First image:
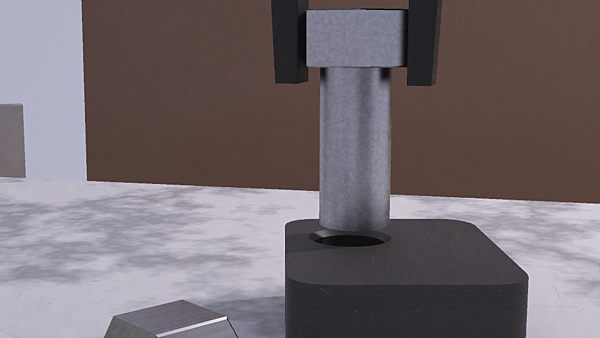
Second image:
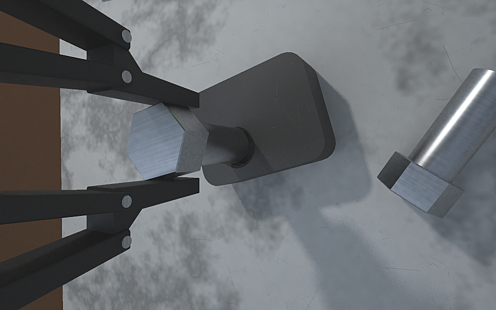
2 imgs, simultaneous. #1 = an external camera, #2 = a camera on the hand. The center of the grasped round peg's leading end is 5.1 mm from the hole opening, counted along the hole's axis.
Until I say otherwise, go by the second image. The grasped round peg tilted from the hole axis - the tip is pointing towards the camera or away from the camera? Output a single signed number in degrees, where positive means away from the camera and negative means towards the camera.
1
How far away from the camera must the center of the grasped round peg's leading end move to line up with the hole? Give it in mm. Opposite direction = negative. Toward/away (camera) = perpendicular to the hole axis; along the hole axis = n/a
0
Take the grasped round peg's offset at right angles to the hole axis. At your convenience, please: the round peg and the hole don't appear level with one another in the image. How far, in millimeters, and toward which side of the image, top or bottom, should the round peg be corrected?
Toward the bottom, 2 mm
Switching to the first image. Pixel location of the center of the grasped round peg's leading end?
(354, 223)
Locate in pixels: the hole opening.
(349, 237)
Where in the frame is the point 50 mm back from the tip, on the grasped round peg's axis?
(356, 77)
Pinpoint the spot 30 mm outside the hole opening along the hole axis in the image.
(350, 151)
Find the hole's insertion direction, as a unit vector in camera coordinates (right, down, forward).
[-0.01, 0.99, 0.14]
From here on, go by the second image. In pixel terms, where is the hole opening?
(236, 147)
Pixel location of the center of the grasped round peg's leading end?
(232, 145)
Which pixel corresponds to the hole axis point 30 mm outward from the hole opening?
(210, 146)
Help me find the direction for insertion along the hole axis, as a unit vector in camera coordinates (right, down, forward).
[0.48, 0.00, 0.87]
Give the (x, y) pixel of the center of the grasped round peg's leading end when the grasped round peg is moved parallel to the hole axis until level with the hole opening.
(236, 145)
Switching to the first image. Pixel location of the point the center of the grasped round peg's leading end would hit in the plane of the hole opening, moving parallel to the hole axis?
(354, 237)
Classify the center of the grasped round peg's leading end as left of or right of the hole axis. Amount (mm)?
right, 2 mm
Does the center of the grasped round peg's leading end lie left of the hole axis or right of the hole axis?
right
